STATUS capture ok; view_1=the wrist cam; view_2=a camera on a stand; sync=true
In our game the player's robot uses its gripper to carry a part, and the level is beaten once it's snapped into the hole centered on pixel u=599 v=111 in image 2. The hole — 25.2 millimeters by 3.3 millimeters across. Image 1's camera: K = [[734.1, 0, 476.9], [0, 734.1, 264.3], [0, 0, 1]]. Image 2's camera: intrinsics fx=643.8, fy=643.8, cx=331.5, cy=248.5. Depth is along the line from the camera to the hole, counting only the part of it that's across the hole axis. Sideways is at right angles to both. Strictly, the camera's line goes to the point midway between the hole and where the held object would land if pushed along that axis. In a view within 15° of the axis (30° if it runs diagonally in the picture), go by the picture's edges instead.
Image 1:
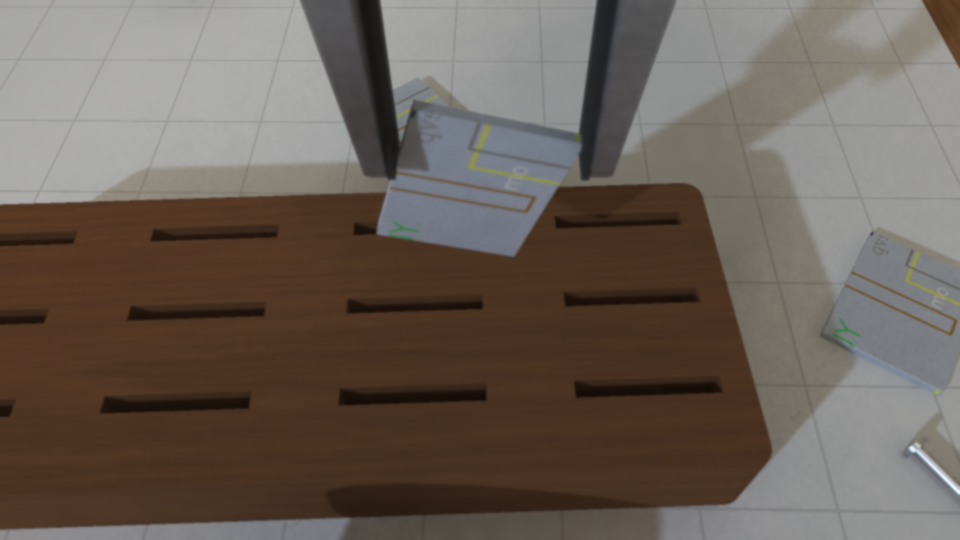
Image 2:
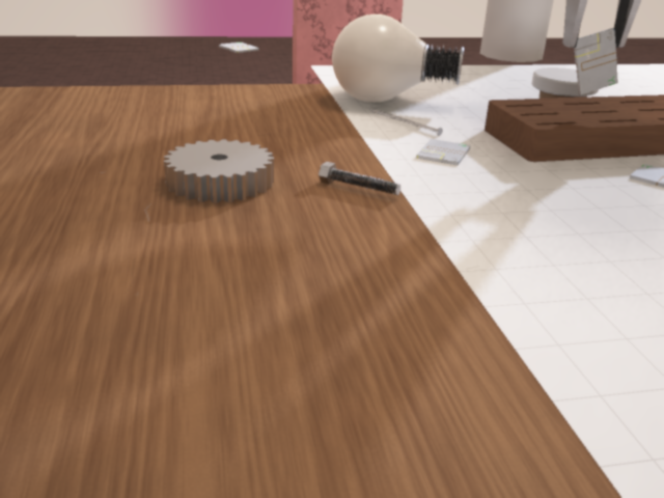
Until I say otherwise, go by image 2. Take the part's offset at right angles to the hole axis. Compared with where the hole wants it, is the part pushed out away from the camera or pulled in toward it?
Pulled in
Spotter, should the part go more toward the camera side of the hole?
No
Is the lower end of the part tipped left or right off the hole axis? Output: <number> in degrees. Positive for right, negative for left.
17
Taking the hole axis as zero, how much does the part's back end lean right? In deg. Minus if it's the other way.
-17
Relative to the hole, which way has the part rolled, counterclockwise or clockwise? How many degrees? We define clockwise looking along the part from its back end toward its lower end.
clockwise, 3°
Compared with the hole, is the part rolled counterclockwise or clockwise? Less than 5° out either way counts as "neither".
neither
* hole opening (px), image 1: [414, 303]
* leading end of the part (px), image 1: [446, 241]
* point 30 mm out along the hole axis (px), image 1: [398, 196]
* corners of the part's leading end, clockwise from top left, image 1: [377, 224], [513, 246], [513, 257], [376, 234]
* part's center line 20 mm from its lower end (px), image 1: [477, 173]
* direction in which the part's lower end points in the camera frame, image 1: [-0.26, 0.47, 0.84]
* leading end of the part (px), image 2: [598, 89]
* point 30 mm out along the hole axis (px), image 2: [611, 61]
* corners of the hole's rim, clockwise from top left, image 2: [579, 111], [615, 110], [619, 112], [582, 113]
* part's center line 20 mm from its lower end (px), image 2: [595, 55]
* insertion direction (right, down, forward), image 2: [-0.04, 0.88, 0.47]
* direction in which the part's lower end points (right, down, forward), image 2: [0.25, 0.87, 0.41]
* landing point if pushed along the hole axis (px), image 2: [592, 113]
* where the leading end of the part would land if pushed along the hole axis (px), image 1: [450, 289]
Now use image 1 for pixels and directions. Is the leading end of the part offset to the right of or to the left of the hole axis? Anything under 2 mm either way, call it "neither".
right
